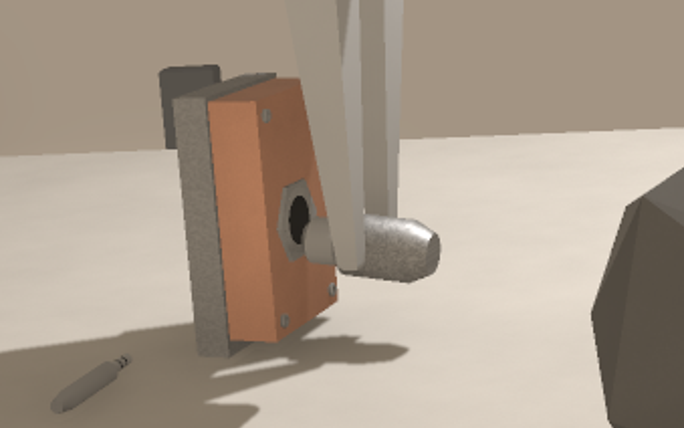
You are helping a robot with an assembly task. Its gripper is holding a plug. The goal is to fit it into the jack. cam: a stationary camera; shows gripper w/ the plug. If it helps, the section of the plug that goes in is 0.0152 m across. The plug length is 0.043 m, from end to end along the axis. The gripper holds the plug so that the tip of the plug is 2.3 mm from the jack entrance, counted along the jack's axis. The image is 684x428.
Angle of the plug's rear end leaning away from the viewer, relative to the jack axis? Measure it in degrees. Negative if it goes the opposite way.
1
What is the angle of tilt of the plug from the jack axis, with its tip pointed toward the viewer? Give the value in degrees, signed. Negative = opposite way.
1
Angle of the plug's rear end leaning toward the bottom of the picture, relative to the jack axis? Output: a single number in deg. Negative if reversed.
5
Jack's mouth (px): (299, 219)
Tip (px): (308, 238)
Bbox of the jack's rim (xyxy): [288, 195, 309, 244]
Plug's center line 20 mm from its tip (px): (364, 245)
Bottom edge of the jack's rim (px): (298, 244)
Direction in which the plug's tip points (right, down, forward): [-0.91, -0.09, 0.41]
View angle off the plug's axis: 66°
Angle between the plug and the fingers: 95°
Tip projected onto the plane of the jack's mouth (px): (301, 238)
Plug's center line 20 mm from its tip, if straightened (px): (364, 239)
